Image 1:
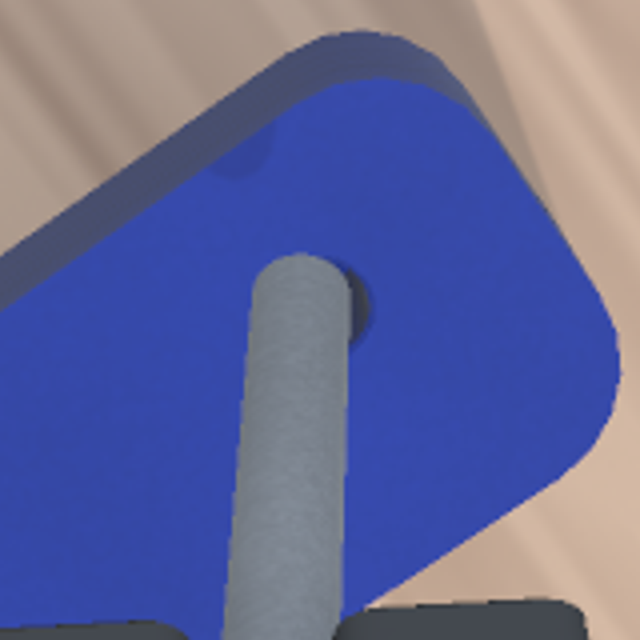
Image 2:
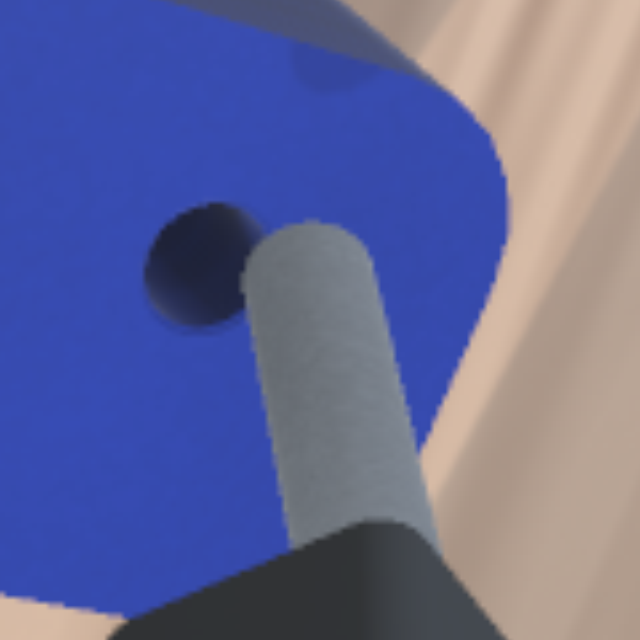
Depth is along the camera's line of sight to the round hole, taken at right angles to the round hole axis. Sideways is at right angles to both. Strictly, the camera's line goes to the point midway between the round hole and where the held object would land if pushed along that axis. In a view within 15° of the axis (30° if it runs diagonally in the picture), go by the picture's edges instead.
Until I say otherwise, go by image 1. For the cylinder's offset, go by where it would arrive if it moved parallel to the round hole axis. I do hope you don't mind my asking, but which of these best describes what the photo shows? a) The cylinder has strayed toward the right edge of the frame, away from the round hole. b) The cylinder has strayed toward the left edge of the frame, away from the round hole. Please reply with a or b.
b
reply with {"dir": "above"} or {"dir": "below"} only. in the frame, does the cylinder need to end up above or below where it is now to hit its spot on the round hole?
{"dir": "below"}
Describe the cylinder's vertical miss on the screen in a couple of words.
Too far up
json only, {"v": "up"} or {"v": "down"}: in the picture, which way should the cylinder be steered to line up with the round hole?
{"v": "down"}
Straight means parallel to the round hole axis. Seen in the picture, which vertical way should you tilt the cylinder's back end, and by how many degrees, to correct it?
Up, 18°
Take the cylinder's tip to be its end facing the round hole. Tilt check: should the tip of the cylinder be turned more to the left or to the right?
left
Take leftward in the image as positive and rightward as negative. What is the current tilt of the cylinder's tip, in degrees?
-4°
